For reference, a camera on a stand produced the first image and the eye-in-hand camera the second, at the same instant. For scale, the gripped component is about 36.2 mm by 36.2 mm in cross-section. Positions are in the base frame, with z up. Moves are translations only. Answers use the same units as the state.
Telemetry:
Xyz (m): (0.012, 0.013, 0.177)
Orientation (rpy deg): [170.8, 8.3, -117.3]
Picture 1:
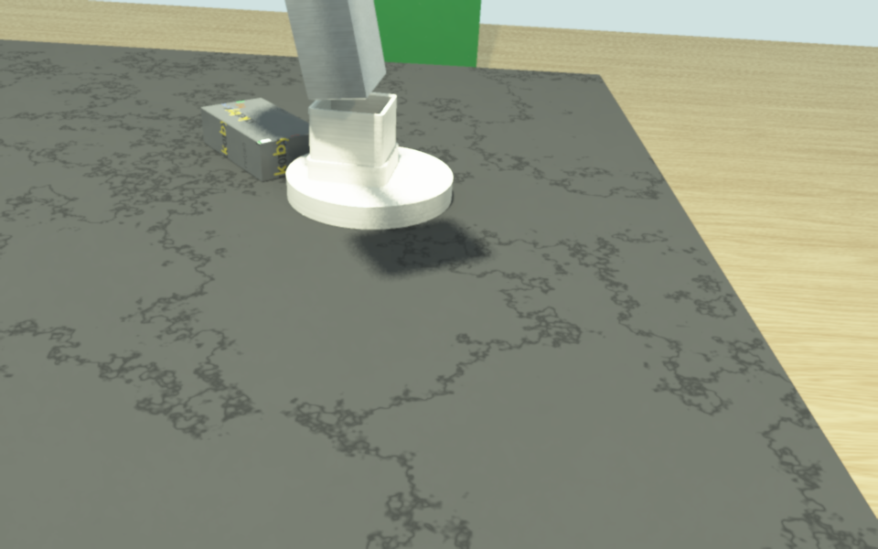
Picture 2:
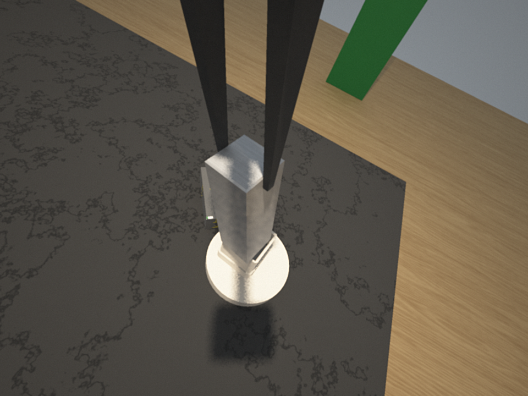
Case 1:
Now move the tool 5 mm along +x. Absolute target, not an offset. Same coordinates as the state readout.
(0.017, 0.013, 0.177)
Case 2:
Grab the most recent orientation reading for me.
[170.8, 8.3, -117.3]
